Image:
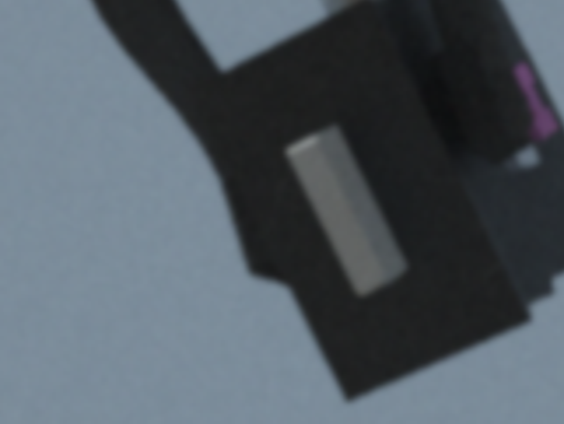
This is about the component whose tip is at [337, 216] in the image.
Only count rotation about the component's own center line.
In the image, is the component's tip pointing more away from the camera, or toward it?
toward
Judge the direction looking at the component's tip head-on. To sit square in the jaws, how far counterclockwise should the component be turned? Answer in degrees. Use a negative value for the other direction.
4.2
